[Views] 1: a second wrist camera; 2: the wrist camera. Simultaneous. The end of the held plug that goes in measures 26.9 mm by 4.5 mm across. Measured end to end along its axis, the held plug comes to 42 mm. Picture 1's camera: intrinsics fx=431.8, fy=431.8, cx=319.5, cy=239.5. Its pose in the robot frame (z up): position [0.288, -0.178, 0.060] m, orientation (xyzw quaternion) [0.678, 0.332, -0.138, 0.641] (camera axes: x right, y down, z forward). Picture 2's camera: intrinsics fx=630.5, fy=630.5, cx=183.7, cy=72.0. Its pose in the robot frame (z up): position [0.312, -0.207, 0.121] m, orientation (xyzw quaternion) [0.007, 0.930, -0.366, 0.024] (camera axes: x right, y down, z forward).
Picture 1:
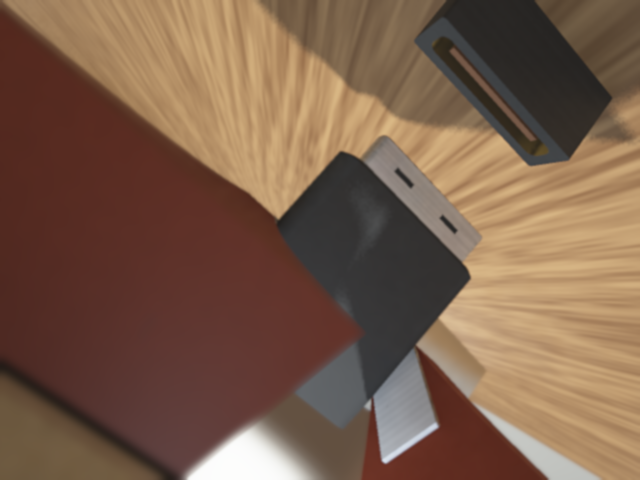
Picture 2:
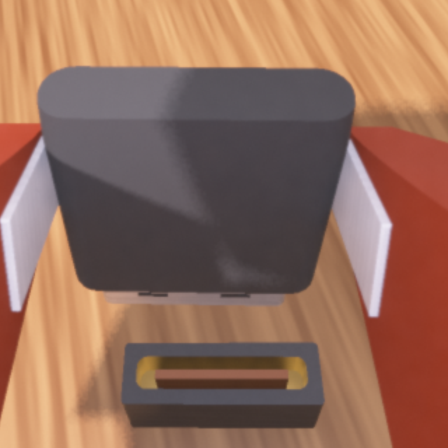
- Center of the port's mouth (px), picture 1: (491, 100)
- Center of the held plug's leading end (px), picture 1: (432, 188)
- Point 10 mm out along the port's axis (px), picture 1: (457, 144)
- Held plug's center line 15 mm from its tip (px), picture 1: (377, 251)
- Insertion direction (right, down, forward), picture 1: [0.61, -0.78, 0.14]
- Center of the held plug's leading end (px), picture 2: (194, 291)
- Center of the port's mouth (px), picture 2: (221, 372)
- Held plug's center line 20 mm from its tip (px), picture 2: (194, 214)
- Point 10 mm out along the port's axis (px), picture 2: (220, 350)
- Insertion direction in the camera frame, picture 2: [0.05, 0.68, 0.73]
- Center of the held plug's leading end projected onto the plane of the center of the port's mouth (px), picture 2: (197, 331)
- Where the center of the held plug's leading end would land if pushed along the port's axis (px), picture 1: (480, 124)
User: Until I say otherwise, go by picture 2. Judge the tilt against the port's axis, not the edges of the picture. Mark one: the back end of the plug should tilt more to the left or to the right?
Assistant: left
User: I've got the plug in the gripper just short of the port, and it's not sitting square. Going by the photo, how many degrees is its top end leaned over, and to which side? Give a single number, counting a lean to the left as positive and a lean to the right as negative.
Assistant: -3°
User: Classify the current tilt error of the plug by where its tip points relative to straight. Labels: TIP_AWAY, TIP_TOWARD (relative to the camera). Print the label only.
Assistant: TIP_TOWARD
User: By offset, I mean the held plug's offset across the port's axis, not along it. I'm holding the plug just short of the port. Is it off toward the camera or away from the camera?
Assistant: It's off away from the camera.
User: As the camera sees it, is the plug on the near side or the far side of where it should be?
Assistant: the far side
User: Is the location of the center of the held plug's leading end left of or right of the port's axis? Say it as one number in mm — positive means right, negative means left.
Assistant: -3.5
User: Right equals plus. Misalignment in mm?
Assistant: -3.5 mm
